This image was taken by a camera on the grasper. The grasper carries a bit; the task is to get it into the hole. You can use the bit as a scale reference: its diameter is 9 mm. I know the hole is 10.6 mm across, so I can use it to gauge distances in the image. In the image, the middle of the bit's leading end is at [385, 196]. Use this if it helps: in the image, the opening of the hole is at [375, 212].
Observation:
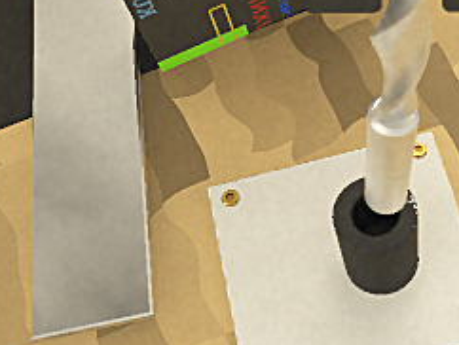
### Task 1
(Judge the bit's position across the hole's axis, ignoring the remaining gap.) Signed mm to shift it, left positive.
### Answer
3 mm

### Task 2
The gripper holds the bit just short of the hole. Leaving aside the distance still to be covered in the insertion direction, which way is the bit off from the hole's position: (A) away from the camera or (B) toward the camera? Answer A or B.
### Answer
B

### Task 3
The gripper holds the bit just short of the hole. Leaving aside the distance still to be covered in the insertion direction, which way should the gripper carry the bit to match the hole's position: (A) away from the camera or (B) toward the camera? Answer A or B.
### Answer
A

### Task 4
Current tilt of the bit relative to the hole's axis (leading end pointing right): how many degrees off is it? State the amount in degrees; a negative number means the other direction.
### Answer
-5

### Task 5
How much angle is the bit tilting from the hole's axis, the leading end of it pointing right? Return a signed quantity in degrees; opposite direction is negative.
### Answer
-5

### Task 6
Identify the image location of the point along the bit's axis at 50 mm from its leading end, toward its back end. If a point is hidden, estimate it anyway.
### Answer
[399, 56]

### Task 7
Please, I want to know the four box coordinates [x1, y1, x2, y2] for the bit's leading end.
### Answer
[368, 181, 402, 211]

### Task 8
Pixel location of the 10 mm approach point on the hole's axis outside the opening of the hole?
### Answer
[372, 193]

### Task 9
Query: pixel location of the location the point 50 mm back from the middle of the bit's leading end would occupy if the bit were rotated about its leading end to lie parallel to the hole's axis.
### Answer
[371, 56]

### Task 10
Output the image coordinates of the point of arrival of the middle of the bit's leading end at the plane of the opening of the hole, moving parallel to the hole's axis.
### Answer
[387, 215]

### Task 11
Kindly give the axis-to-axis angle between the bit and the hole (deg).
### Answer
5 degrees
